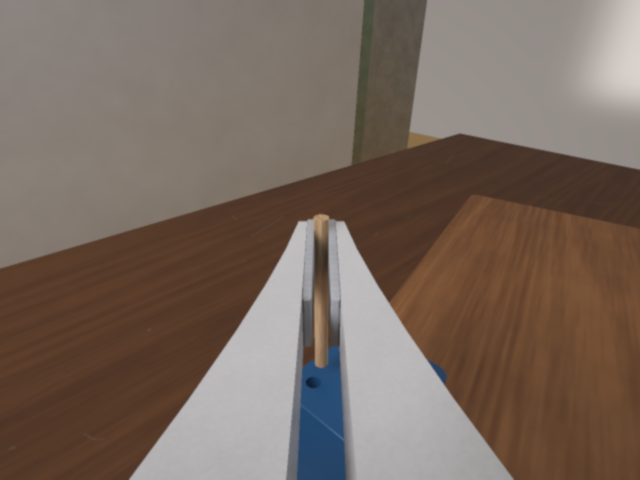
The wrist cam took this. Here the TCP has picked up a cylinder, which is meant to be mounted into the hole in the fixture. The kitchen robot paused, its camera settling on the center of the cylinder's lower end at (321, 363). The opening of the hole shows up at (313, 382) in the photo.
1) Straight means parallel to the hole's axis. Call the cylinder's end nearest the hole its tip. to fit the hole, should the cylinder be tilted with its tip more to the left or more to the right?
left
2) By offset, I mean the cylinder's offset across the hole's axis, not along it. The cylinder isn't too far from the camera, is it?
Yes, it is.
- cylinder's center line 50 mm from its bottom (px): (321, 234)
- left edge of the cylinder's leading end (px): (315, 362)
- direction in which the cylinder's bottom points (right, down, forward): [0.00, 0.88, 0.47]
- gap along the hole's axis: 5.6 mm
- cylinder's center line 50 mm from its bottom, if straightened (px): (328, 233)
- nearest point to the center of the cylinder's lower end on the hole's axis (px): (313, 370)
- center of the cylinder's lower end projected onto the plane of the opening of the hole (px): (320, 375)
